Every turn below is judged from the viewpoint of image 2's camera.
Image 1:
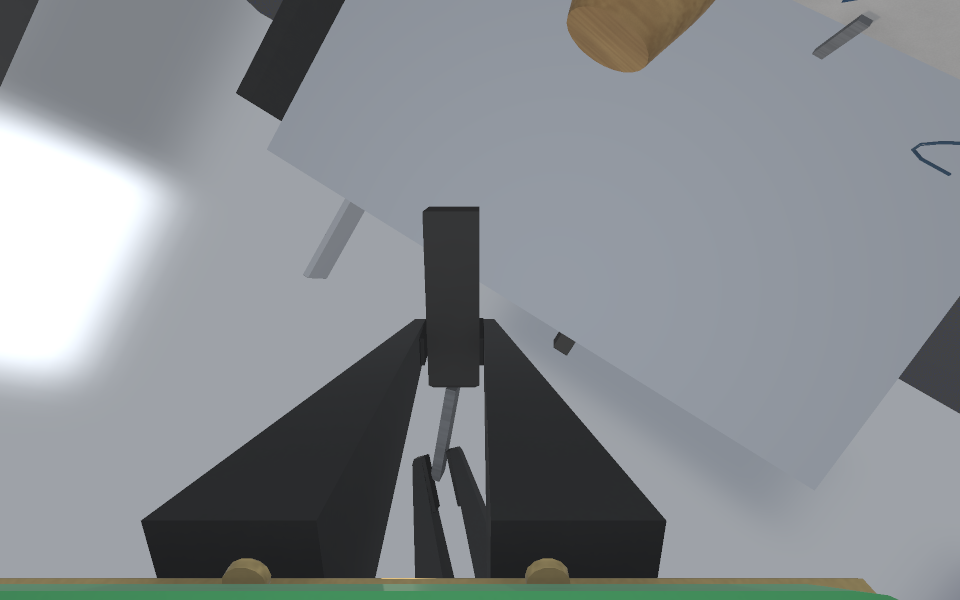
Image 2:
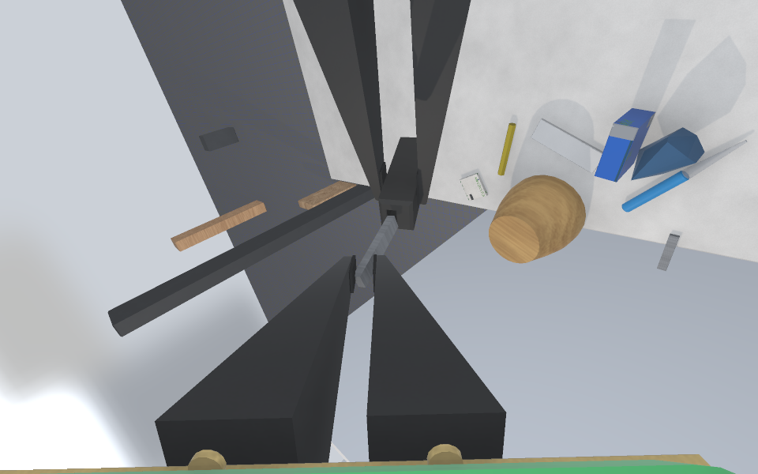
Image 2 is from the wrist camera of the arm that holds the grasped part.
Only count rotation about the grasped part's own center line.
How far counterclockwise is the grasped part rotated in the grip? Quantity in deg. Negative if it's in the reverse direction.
+17
